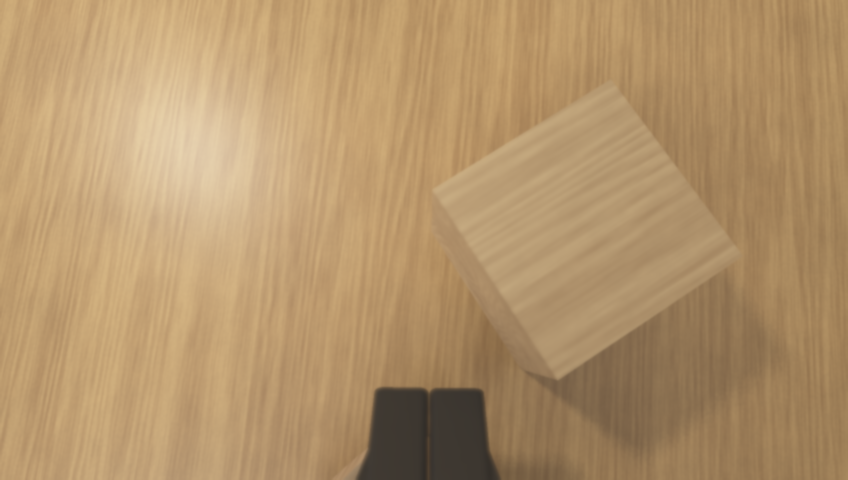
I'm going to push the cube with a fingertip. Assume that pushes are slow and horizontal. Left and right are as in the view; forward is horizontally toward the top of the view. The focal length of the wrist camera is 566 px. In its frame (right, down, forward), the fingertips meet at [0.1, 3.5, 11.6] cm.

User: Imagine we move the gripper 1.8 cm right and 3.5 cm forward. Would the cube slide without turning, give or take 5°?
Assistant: No
